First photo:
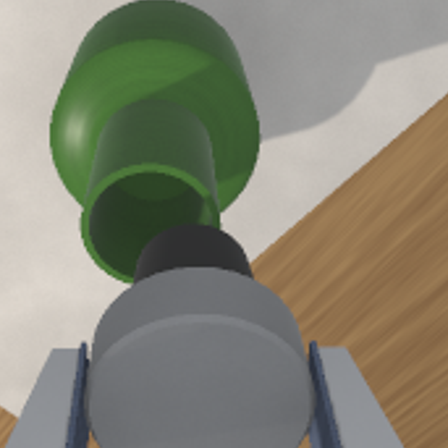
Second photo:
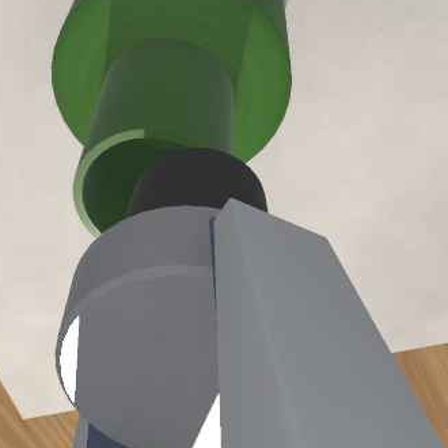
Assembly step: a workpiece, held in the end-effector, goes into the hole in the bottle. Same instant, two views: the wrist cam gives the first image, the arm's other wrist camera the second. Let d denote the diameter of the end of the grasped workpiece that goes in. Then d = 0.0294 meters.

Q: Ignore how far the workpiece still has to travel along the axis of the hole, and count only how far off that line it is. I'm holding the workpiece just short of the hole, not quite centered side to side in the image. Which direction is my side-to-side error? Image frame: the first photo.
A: Rightward.
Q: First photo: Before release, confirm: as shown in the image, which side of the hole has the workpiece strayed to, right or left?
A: Right
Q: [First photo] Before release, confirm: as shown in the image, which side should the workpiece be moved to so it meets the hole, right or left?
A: Left
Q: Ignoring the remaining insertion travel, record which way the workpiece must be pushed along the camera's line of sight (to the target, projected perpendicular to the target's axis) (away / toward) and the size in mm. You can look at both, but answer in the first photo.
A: Toward, 6.6 mm
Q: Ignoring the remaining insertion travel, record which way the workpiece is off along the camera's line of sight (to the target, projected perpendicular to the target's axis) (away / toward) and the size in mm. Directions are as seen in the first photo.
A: Away, 6.6 mm
